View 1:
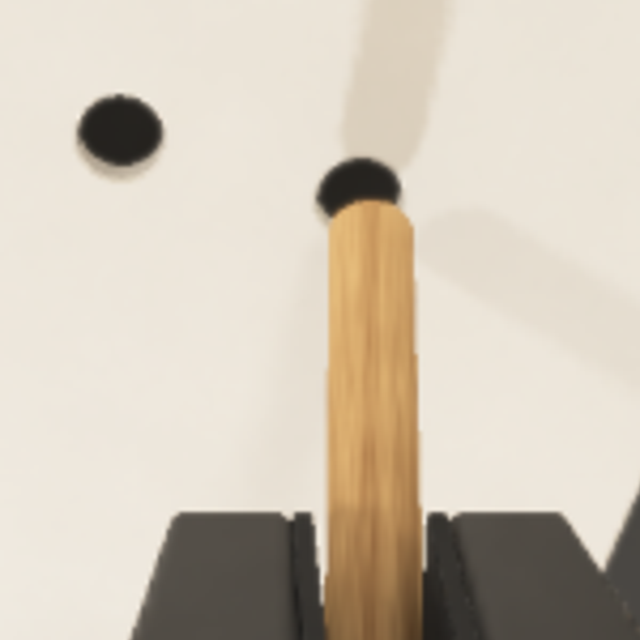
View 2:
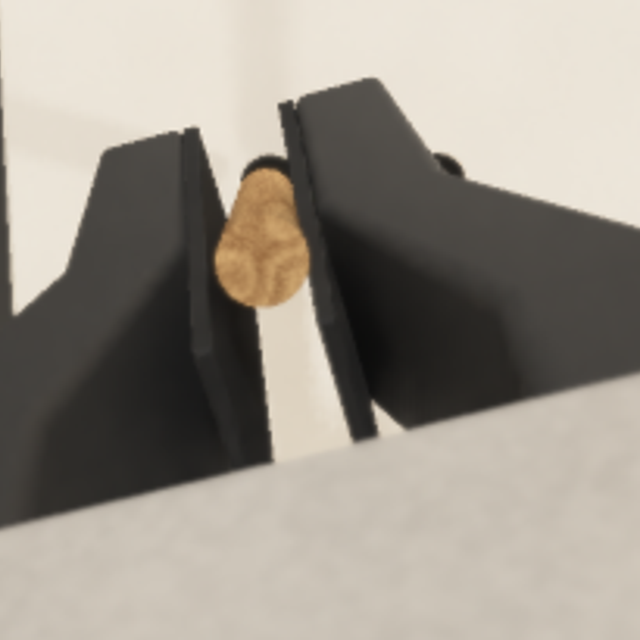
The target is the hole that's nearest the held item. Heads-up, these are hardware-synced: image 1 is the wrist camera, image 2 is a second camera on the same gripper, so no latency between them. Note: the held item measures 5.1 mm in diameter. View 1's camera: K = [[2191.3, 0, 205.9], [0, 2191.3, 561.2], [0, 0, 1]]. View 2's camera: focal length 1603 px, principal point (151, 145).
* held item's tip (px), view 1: (371, 233)
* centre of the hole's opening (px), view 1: (360, 200)
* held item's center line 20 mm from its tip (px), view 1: (373, 475)
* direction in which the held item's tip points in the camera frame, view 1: [0.04, -0.75, 0.65]
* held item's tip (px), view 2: (265, 197)
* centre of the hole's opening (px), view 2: (269, 183)
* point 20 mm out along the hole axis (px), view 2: (277, 266)
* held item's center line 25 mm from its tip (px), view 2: (264, 218)
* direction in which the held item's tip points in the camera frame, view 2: [0.07, -0.03, 1.00]
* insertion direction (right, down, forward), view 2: [0.04, -0.31, 0.95]
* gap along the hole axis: 4.3 mm
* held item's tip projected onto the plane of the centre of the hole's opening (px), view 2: (264, 181)
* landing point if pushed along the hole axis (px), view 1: (366, 205)
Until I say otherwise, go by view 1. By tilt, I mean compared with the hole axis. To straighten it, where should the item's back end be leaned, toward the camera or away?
It should be leaned toward the camera.
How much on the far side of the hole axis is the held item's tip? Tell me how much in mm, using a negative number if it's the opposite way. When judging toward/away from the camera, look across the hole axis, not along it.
0.4
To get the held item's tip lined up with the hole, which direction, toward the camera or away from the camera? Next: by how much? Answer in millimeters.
0.4 mm toward
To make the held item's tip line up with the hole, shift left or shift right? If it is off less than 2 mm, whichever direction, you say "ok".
ok
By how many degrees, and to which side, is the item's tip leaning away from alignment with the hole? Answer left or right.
5 degrees, right
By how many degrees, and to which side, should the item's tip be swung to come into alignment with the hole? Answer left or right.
5 degrees, left
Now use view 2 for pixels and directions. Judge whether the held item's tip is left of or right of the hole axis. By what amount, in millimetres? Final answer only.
0.5 mm left
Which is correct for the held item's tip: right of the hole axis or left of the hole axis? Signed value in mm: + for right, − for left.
-0.5
